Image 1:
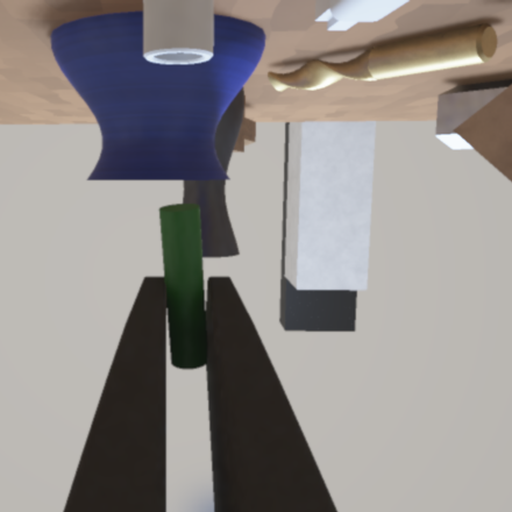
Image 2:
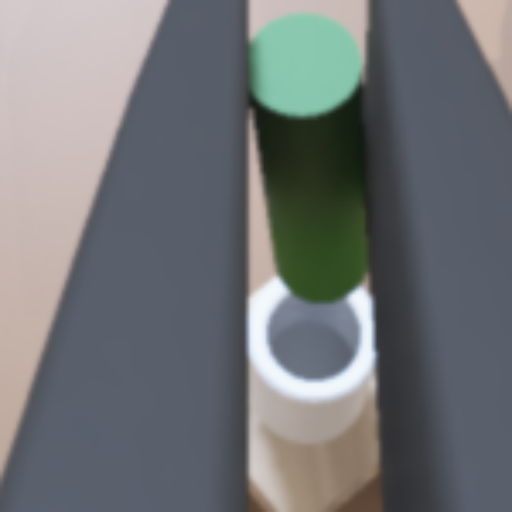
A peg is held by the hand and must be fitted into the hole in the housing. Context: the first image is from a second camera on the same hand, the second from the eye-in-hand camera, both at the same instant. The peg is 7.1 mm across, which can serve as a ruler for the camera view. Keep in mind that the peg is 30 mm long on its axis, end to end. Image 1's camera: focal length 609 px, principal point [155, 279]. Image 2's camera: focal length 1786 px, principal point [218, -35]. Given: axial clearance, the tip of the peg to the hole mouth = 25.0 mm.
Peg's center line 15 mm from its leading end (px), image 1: [184, 288]
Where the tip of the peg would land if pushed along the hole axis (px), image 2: [312, 335]
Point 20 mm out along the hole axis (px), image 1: [178, 178]
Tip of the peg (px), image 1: [179, 207]
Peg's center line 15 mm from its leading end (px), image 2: [313, 169]
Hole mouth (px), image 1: [178, 58]
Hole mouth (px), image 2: [314, 333]
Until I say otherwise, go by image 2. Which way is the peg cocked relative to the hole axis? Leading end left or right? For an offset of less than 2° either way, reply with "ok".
Right
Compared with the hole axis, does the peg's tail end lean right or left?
Left
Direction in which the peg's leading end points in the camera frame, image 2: [0.09, 0.54, 0.84]
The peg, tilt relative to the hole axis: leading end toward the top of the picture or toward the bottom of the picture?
Down
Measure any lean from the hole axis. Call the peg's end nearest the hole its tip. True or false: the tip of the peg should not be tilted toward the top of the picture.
False
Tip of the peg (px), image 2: [322, 259]
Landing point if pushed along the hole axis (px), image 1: [179, 57]
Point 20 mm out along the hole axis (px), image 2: [322, 274]
